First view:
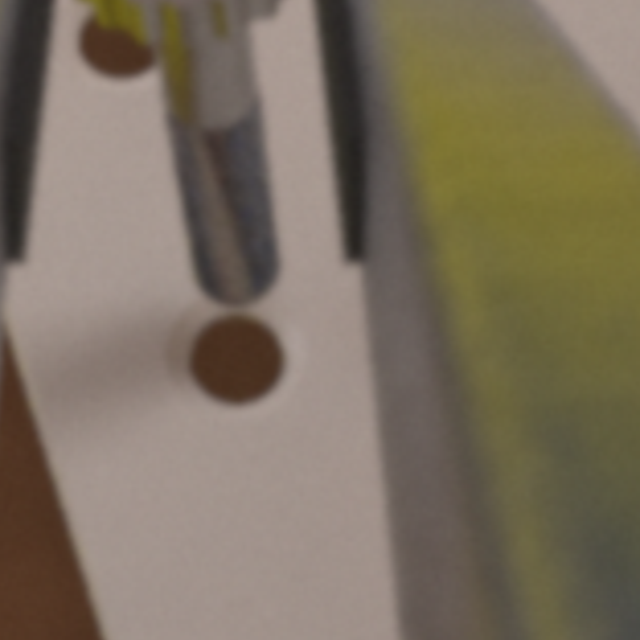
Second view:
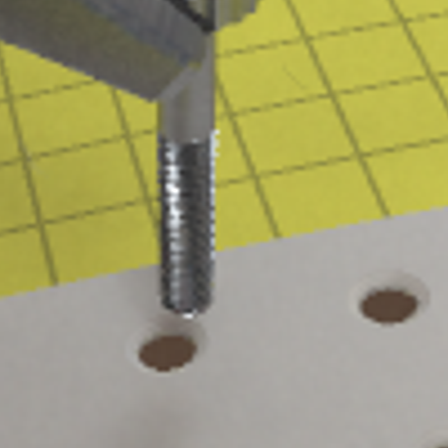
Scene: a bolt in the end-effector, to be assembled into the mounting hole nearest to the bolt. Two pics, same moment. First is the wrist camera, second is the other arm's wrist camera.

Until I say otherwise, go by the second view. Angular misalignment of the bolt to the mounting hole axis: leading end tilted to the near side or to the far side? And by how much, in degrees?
2° to the near side

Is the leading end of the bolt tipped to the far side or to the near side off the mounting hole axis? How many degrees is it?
2° to the near side

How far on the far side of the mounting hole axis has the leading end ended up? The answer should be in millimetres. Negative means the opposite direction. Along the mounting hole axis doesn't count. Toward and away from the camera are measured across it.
-0.9

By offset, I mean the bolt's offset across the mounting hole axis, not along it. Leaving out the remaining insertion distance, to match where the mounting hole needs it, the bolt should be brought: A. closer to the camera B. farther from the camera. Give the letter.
B

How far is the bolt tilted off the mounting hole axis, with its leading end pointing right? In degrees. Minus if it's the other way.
-6

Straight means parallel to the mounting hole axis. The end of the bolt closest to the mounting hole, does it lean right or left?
It leans left.

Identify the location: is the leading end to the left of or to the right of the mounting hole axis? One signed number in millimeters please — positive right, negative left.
2.9

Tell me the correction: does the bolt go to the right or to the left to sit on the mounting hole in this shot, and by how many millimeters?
To the left, 2.9 millimeters
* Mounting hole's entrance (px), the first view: (236, 353)
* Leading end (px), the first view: (236, 269)
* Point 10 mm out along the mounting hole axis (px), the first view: (233, 296)
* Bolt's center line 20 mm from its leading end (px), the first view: (213, 112)
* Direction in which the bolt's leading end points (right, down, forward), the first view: [0.08, 0.61, 0.79]
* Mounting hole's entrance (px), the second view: (166, 344)
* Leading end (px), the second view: (186, 299)
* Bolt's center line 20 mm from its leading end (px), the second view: (186, 151)
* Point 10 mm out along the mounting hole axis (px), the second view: (156, 278)
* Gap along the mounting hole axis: 7.0 mm
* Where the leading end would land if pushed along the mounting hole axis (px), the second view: (192, 345)
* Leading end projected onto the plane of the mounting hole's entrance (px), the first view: (239, 310)

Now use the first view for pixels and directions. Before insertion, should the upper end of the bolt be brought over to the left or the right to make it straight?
right

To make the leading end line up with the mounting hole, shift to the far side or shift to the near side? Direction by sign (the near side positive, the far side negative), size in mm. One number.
3.0

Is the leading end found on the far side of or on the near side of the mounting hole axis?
Far side
